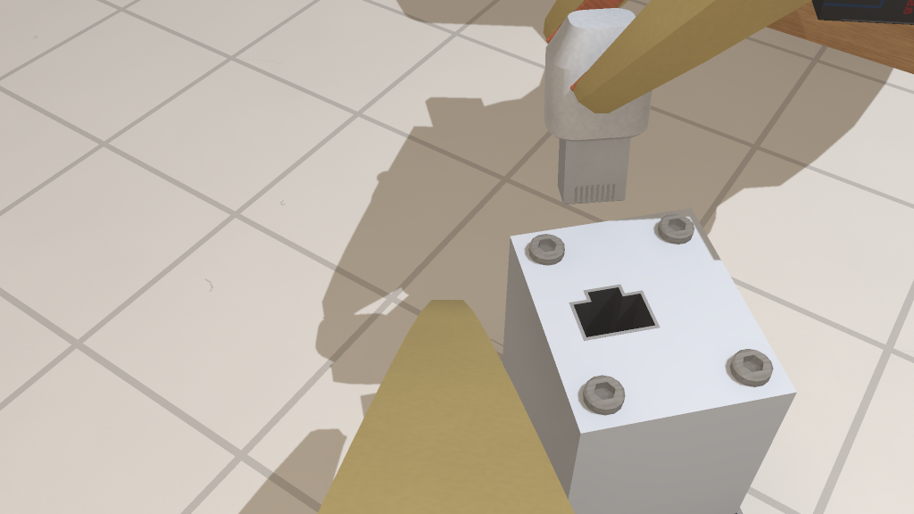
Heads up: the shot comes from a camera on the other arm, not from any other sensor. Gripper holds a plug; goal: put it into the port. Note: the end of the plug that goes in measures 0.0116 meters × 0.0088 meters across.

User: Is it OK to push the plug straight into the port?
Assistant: Not yet. Tilt the plug's top 4° to the right and 9° nearer to the camera, pivoting on its tip. Twist it 8° anticlockwise, as seen from its top. Move the plug 8 mm to the right and 25 mm nearer to the camera. Then push it straight in.
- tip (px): (590, 193)
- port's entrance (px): (614, 315)
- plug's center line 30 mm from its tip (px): (600, 44)
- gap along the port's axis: 4 mm
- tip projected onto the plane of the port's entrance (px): (588, 208)
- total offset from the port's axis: 26 mm
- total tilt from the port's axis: 10°
